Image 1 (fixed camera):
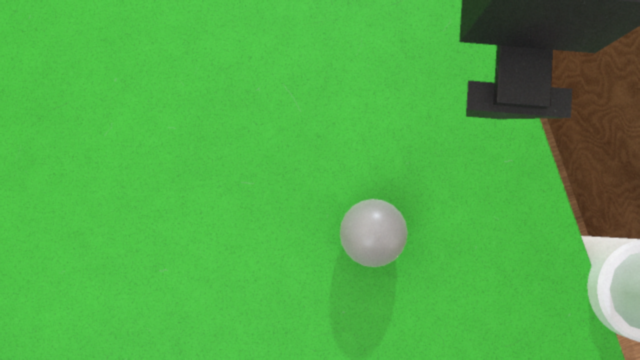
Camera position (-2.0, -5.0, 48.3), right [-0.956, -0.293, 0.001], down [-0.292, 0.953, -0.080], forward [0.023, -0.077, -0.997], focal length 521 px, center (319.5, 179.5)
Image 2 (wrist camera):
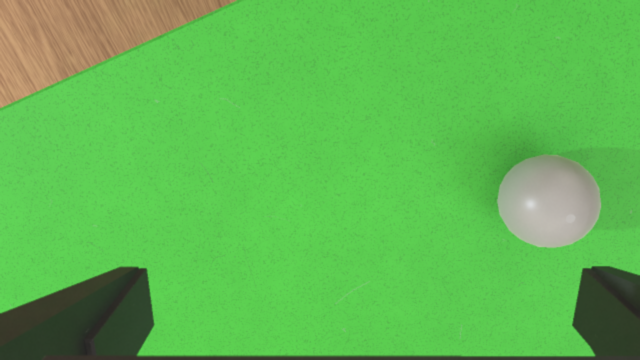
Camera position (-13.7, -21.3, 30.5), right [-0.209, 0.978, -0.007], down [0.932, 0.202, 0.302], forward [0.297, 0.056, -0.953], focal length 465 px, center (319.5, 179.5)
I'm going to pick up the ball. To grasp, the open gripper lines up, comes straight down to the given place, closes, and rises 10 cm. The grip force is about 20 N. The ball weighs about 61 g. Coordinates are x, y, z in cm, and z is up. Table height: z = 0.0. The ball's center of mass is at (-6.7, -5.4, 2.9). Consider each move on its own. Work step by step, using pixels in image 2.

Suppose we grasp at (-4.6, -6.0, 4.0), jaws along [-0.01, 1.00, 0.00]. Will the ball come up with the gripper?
Open fingertips: (450, 221) and (618, 253)
Their height above the table: 4.0 cm
Way in: clear.
The fingers overlap it by 1.4 cm from their tips.
They meet a corner or a slope.
That's too steep for friction to hold.
Answer: No.

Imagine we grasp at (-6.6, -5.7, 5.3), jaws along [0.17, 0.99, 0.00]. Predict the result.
Open fingertips: (476, 183) and (639, 248)
Their height above the table: 5.3 cm
Way in: clear.
The fingers overlap it by 0.5 cm from their tips.
They meet a corner or a slope.
That's too steep for friction to hold.
Answer: It slips out of the fingers as they lift.
